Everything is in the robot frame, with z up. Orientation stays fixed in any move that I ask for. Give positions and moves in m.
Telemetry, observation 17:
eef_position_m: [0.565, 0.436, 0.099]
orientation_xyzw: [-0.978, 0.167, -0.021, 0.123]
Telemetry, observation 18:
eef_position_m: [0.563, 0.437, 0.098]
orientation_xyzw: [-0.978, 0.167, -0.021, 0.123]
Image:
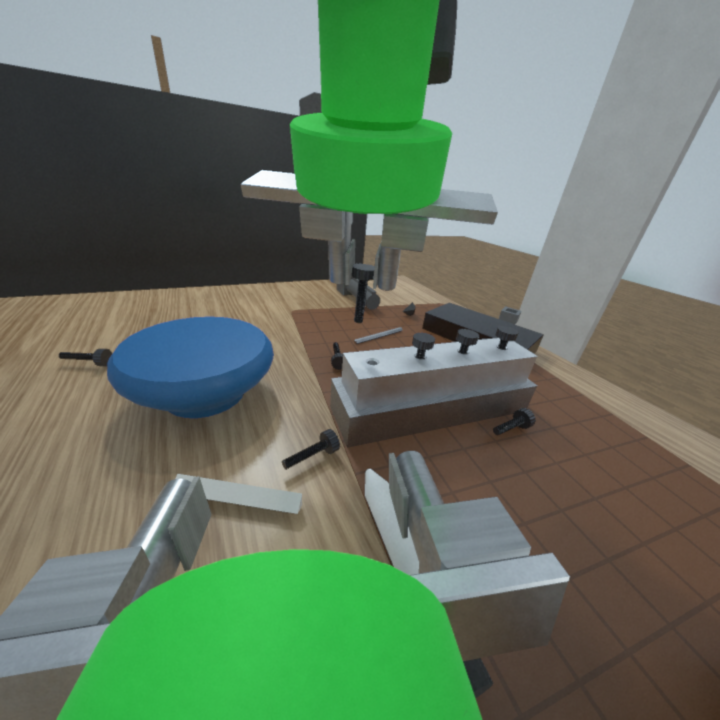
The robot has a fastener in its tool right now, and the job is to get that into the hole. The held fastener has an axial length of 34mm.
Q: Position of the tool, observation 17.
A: [0.565, 0.436, 0.099]
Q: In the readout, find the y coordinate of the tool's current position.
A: 0.437
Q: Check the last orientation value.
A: [-0.978, 0.167, -0.021, 0.123]
